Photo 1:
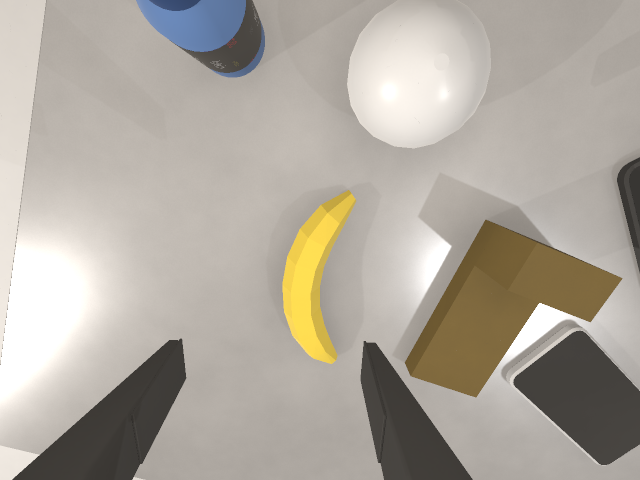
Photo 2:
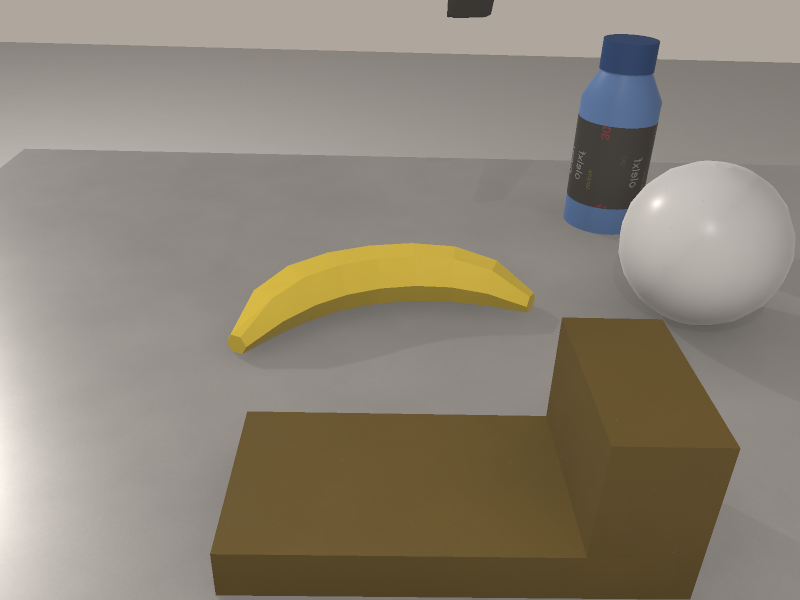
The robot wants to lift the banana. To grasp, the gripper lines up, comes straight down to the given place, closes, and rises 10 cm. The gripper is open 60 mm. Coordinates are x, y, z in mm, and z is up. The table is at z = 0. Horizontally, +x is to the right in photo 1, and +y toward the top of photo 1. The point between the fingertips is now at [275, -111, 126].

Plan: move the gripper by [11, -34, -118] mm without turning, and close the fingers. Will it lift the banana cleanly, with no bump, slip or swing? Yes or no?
Yes

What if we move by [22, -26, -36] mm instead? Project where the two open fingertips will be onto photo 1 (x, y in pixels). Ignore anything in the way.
[267, 354] and [394, 355]

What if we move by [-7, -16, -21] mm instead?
[192, 358] and [337, 360]

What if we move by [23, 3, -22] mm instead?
[262, 315] and [410, 318]

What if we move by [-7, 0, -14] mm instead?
[181, 334] and [339, 336]
